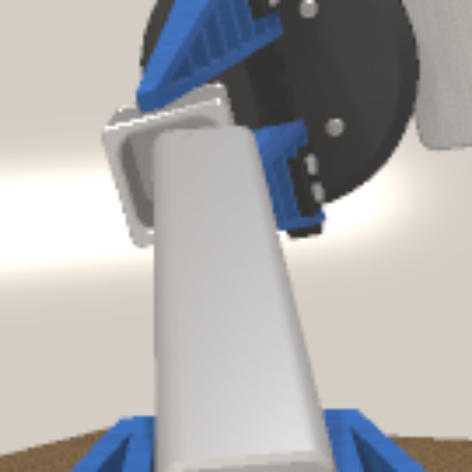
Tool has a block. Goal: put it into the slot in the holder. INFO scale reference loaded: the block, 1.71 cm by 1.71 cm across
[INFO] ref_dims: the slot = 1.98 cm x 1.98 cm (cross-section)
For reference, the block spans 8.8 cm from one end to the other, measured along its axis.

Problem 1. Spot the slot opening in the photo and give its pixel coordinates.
(177, 175)

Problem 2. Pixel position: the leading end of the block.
(206, 175)

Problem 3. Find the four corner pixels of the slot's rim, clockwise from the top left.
(114, 138), (214, 112), (240, 211), (142, 236)

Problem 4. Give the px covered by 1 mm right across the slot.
5.2

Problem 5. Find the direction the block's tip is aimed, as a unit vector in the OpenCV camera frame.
[-0.06, -0.47, 0.88]

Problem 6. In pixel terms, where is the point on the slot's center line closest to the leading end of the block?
(171, 206)

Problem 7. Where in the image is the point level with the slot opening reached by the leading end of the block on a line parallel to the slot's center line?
(208, 147)

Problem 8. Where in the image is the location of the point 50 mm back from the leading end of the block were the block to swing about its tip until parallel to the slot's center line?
(199, 256)

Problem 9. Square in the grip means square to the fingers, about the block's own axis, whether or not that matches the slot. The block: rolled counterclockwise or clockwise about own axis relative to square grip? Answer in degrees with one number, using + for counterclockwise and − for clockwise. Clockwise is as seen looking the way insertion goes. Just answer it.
1

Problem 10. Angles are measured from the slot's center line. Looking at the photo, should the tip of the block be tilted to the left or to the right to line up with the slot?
To the right.

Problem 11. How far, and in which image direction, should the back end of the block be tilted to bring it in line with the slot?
4° to the left

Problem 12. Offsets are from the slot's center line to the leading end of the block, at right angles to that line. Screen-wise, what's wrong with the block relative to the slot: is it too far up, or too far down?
It's too far up on the screen.

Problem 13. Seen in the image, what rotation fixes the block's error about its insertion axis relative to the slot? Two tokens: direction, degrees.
anticlockwise 11

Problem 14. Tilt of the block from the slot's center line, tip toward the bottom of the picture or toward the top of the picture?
up
